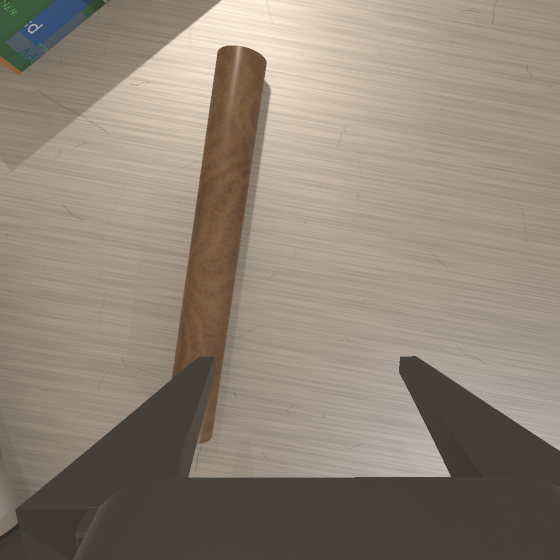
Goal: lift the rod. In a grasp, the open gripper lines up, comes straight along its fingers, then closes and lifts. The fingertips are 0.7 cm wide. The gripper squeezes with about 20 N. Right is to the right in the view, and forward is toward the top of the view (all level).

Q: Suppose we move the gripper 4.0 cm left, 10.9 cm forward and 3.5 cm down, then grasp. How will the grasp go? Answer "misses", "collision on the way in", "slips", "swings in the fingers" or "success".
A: misses

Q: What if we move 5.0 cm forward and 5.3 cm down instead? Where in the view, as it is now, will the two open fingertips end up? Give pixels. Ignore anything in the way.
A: (231, 228) and (367, 228)
